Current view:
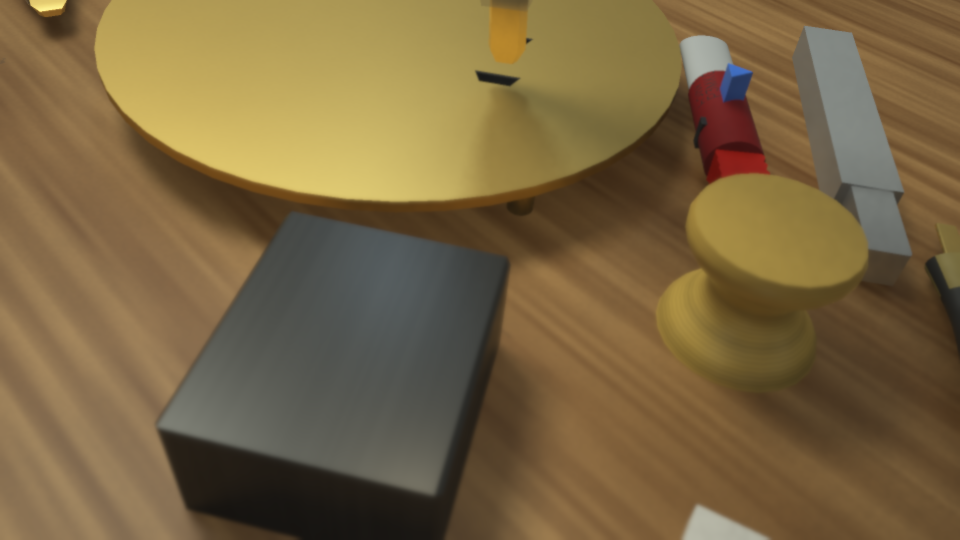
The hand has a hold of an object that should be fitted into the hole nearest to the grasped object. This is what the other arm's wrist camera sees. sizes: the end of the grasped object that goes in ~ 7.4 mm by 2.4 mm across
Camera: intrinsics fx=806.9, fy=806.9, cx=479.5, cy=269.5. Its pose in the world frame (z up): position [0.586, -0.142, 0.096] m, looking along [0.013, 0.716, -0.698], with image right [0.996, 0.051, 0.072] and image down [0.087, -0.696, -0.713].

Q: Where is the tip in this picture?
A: [504, 61]

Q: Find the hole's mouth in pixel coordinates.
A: [496, 78]

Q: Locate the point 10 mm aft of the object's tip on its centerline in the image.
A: [507, 11]

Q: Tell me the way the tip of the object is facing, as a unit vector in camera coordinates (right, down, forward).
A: [-0.02, 0.77, 0.64]

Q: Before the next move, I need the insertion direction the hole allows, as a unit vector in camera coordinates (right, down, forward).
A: [-0.07, 0.71, 0.70]

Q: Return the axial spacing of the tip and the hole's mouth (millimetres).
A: 4.2

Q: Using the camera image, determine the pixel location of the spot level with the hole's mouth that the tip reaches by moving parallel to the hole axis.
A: [502, 80]

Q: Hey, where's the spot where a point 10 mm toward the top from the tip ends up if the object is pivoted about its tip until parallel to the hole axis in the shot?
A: [509, 13]

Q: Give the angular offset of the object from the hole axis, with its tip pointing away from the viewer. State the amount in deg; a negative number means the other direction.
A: -5

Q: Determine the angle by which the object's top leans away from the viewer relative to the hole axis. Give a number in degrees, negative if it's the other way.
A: 5

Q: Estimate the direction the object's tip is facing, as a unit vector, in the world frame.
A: [0.05, -0.08, -1.00]

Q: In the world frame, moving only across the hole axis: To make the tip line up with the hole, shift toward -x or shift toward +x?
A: -x

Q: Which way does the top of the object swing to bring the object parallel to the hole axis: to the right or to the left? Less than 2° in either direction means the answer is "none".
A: Right

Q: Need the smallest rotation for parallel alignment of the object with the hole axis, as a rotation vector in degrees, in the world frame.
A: [5, 3, 0]

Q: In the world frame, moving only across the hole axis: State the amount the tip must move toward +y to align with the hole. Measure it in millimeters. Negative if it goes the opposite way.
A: 0.4
